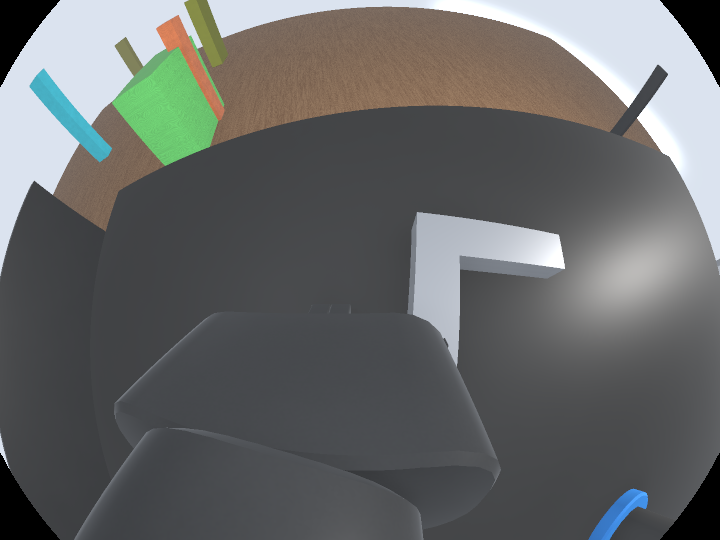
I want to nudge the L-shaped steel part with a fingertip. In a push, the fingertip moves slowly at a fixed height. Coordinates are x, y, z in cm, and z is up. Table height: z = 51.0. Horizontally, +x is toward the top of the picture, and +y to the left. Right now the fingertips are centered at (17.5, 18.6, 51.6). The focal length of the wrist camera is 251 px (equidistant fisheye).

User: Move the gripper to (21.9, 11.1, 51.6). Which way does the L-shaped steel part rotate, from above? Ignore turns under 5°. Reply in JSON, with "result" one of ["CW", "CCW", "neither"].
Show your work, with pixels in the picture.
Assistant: The push goes from (331, 309) to (447, 240).
In the picture, it goes mostly right.
The center of mass is at (468, 286).
The push's line passes above the center of mass.
Pushing right, above the center of mass, turns it clockwise.
Answer: {"result": "CW"}
